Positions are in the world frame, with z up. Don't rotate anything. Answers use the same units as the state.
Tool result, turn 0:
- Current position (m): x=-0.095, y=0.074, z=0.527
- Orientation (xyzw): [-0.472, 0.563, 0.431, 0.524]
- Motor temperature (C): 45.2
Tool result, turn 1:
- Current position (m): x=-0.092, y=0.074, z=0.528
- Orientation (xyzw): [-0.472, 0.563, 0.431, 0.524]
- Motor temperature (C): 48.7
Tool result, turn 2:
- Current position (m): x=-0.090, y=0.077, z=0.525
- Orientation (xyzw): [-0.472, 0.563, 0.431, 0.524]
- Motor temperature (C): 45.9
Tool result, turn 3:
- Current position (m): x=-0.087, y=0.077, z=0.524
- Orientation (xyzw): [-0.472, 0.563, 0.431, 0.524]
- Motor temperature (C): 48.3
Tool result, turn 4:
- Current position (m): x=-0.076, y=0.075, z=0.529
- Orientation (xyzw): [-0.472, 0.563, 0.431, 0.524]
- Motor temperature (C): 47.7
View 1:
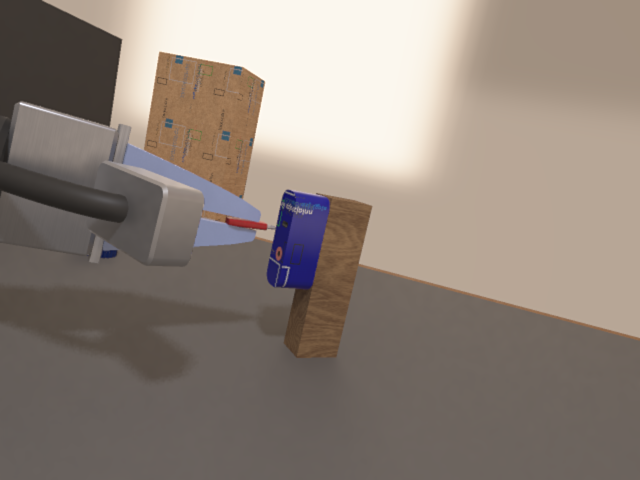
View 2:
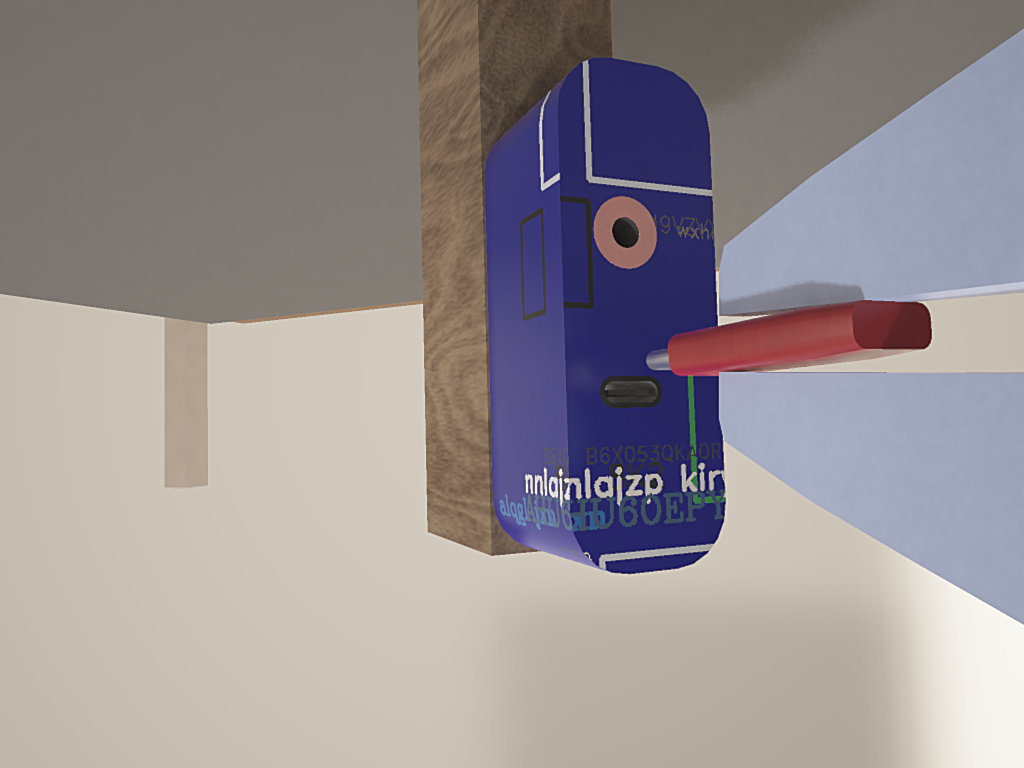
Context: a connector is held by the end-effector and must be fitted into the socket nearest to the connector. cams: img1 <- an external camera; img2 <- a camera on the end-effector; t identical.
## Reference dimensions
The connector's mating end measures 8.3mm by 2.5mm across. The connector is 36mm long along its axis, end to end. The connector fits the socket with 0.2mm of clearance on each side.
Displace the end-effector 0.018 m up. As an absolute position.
x=-0.076, y=0.075, z=0.547
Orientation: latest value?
[-0.472, 0.563, 0.431, 0.524]
